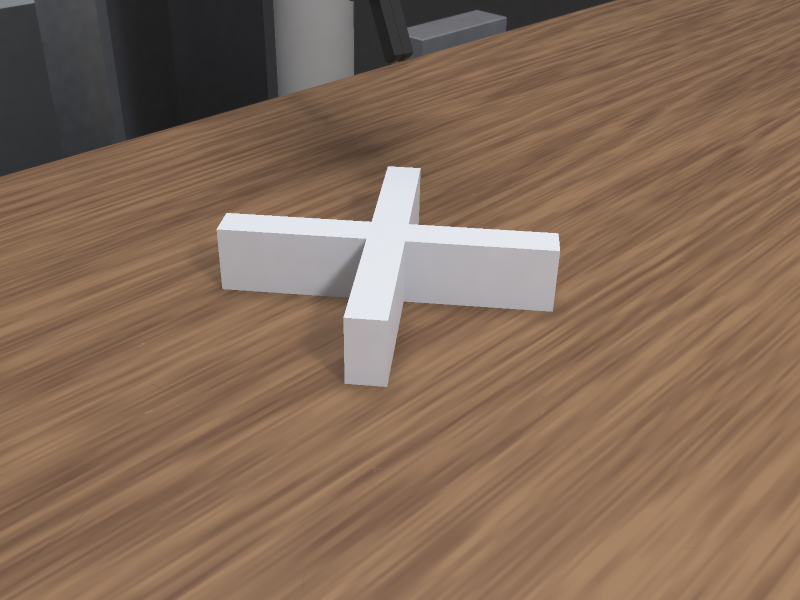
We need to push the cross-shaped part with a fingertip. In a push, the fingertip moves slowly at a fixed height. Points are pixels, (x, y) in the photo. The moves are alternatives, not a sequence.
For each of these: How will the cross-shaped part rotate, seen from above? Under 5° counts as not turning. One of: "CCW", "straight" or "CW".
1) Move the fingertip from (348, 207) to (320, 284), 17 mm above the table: CCW
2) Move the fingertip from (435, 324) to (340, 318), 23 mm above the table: CW
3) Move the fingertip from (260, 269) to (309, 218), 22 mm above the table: CW
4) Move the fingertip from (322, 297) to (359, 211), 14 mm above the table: CW
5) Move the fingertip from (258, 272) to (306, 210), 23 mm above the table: CW
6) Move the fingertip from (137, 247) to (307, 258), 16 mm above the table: straight
